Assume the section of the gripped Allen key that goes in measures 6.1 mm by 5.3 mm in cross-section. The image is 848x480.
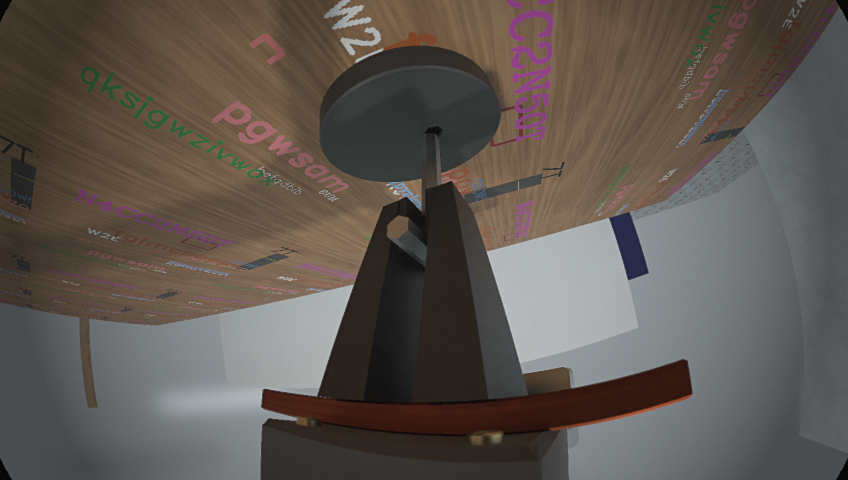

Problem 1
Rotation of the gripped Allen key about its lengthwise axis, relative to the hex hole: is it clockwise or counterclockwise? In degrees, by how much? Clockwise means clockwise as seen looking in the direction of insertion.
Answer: clockwise, 6°
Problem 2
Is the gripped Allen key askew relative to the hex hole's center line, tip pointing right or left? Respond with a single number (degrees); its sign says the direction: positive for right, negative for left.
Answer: +7
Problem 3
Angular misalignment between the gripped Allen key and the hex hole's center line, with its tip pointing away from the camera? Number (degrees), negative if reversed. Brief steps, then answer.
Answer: If it were straight, the gripped Allen key would be seen about 55° from end-on
It's seen about 39° from end-on
Its rear end leans 55 - 39 = 16° towards the camera, so its tip points away from the camera
Answer: +16
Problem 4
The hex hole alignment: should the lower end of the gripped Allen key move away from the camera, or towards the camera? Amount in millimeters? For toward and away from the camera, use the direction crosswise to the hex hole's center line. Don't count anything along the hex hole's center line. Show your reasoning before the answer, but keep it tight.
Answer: Tip at [430, 138], hex hole at [433, 132]
Gap along the axis ≈ 1.0 mm
Pushed straight in, it lands at [429, 136]
Its miss has a component of 3.1 px away from the camera
Scale that way ≈ 1.67 px/mm
Offset = 3.1 / 1.67 = 1.9 mm
Answer: towards, 1.9 mm
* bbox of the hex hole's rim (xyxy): [425, 126, 442, 137]
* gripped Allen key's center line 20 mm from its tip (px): [431, 179]
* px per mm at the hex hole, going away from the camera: 1.7
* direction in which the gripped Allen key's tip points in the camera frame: [-0.01, -0.85, 0.52]
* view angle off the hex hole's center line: 54°
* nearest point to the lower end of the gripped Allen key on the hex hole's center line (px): [434, 134]
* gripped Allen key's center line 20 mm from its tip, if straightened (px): [442, 188]
